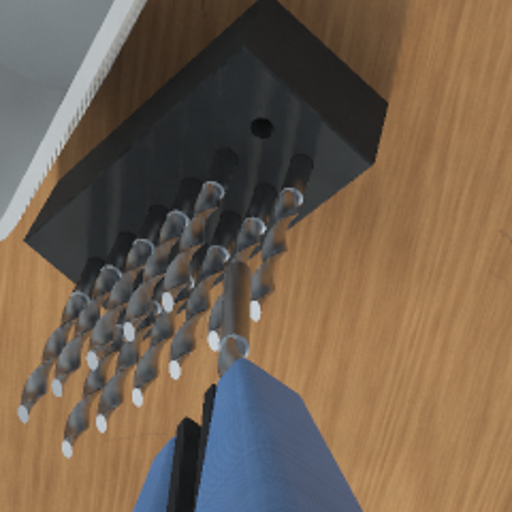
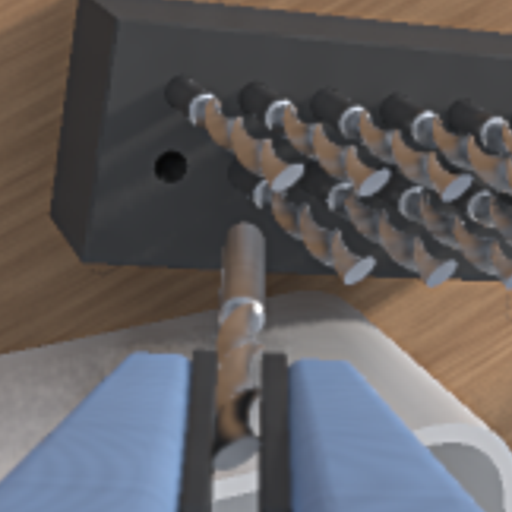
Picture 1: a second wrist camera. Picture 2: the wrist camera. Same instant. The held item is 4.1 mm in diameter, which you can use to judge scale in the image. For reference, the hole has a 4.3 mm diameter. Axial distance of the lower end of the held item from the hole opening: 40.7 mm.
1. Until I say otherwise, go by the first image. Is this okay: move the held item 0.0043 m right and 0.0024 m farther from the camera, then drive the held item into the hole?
No. That move goes the wrong way. Tilt the held item's back end 6 degrees left and 17 degrees farther from the camera, pivoting on its leading end. Shift the held item 0.0043 m left and 0.0024 m farther from the camera. Then slide it straight in.

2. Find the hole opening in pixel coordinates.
(262, 128)

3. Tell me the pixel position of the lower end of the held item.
(238, 272)

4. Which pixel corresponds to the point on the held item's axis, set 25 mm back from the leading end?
(233, 353)

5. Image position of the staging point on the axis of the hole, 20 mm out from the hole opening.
(237, 194)

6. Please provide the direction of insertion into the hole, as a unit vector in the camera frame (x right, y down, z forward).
[0.21, -0.48, 0.85]

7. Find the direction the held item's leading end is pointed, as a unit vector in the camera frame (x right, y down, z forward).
[0.01, -0.25, 0.97]

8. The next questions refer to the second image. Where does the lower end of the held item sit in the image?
(243, 241)

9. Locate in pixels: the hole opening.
(170, 167)

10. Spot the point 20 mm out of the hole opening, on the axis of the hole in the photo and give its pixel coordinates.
(217, 212)

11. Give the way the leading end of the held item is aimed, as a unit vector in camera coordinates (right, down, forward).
[-0.02, -0.16, 0.99]

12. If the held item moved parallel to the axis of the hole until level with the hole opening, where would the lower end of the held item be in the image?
(143, 142)

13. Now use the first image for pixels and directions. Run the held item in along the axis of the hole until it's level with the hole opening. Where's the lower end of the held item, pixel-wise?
(289, 126)
